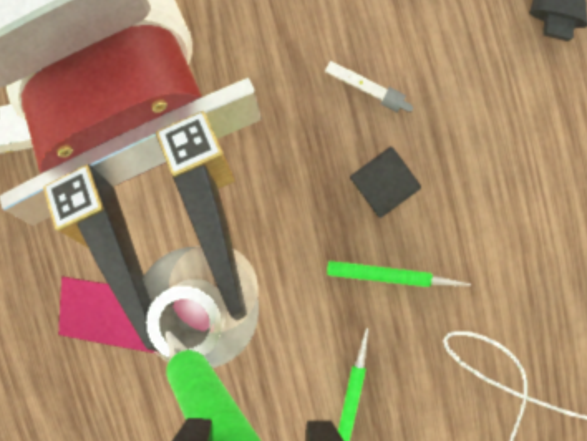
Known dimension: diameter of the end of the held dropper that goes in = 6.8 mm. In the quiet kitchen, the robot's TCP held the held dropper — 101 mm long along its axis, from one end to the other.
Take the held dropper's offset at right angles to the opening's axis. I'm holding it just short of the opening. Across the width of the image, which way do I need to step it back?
To the right.
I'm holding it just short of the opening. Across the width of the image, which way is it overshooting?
To the left.
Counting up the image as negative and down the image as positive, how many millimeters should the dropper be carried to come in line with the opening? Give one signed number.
-2.7 mm
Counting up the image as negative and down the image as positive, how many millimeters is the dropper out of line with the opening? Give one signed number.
+2.7 mm
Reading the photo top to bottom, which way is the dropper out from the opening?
Toward the bottom
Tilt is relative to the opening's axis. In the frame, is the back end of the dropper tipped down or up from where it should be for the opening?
down
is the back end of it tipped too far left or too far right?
right
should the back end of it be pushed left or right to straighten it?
left
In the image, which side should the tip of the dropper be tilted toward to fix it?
Right
